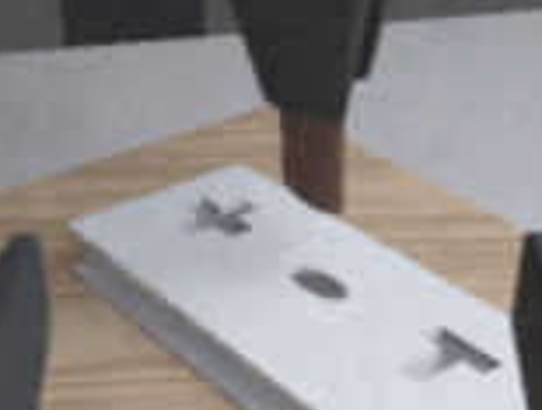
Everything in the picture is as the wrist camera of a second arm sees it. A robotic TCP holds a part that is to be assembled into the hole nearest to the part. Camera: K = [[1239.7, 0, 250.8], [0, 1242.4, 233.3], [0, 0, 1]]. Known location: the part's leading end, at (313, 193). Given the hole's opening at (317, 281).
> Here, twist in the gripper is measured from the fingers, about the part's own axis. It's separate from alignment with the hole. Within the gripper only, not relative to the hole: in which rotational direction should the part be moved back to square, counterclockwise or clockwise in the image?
Counterclockwise
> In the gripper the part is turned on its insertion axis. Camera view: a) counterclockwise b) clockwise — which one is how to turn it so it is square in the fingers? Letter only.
a
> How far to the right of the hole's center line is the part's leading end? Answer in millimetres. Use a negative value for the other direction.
-1
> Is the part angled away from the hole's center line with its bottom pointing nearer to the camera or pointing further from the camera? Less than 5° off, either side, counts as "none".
Further
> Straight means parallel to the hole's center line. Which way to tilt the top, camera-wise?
Away from the camera.
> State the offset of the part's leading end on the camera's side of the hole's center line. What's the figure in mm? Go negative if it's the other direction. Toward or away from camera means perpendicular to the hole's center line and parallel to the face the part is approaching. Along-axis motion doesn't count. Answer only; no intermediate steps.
1
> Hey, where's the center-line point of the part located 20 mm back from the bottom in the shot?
(312, 132)
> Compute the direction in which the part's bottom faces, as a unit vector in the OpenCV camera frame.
[0.05, 0.64, 0.77]
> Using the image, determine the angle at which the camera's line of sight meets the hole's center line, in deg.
58°
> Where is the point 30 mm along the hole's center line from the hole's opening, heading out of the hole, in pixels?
(319, 169)
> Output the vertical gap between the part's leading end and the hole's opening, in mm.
24 mm
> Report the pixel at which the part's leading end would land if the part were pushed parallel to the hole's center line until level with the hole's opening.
(311, 284)
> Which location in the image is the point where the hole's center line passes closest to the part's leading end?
(319, 191)
